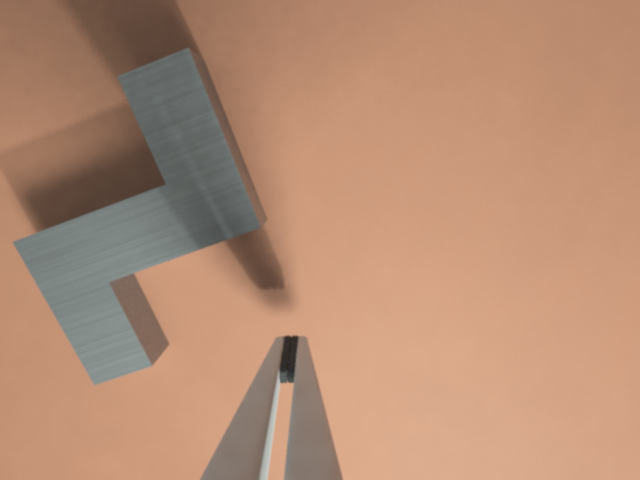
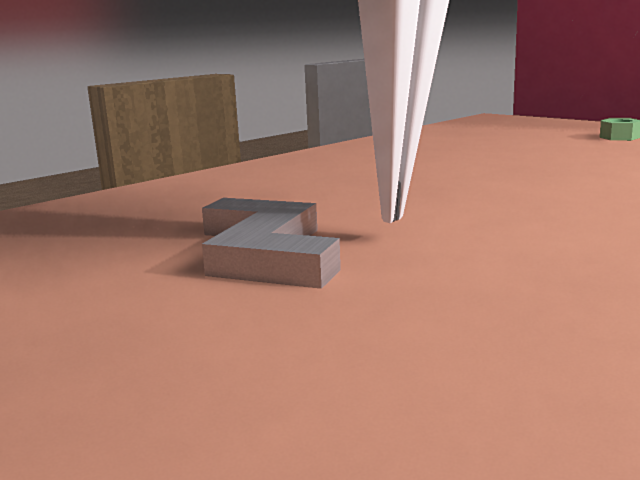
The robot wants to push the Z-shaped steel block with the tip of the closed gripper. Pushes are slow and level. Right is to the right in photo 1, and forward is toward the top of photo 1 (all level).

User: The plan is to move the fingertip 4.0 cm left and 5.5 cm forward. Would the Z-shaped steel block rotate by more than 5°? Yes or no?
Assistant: Yes
